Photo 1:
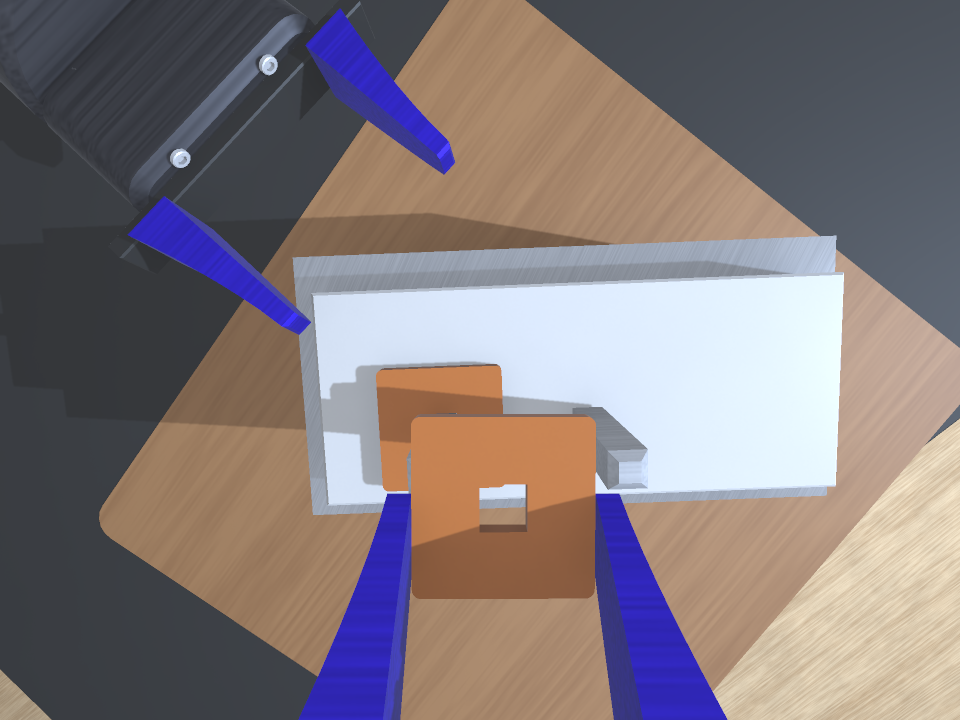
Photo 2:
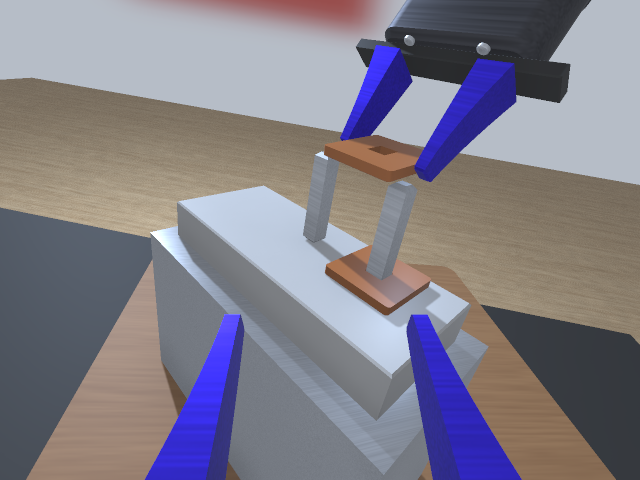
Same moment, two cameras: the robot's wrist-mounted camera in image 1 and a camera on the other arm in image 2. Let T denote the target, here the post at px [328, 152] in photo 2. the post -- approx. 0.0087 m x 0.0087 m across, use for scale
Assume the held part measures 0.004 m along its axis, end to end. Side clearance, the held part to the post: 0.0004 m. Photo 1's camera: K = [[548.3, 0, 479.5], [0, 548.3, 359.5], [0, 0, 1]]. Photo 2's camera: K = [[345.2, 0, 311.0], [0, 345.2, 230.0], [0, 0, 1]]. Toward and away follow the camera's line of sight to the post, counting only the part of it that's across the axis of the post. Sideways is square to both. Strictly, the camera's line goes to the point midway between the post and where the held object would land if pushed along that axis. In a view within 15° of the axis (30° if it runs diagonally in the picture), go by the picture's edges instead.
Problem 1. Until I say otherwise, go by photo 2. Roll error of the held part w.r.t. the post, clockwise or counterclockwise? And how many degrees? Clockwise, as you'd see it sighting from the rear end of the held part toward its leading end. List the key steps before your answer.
Across its leading end, its midline runs from (350, 148) to (416, 174)
Matched to the post, that would run from (349, 148) to (417, 173)
So it's rolled about 2° clockwise
=> 2° clockwise
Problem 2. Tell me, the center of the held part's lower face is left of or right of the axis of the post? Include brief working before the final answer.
Leading end at (380, 160), post at (328, 152)
Gap along the axis ≈ 4.3 mm
Pushed straight on, it lands at (378, 169)
Its miss has a component of 52.6 px right
Scale that way ≈ 2.19 px/mm
Offset = 52.6 / 2.19 = 24.0 mm
=> Right
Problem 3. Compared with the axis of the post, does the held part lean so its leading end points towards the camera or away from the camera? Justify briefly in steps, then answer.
If it were straight, the held part would be seen about 76° from end-on
It's seen about 72° from end-on
Its rear end leans 76 - 72 = 4° towards the camera, so its leading end points away from the camera
=> Away
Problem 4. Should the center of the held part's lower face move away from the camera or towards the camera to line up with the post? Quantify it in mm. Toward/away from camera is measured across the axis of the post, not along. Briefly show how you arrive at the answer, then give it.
Photo 2: leading end at (380, 160), post at (328, 152)
Photo 1: leading end at (502, 501), post at (630, 472)
Let g be the gap along the axis, d the offset away from photo 2's camera, and s the offset to the right in photo 2
s ≈ 24.0 mm
In photo 2 it looks 0.3 mm out along the axis: 0.97 g + 0.25 d - 0.02 s = 0.3
In photo 1 it looks -11.1 mm out along the axis: 0.4 g + 0.92 d - 0.02 s = -11.1
Solving: g = 4.3 mm, d = -13.4 mm
=> 13.4 mm away
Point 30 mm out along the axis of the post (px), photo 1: (682, 534)
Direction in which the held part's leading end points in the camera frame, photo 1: [-0.01, -0.04, 1.00]
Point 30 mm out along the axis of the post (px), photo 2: (339, 85)
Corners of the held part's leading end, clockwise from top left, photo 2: (322, 154), (375, 143), (439, 166), (388, 183)
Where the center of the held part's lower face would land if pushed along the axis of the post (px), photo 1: (501, 494)
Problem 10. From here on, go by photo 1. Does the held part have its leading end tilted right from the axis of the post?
No
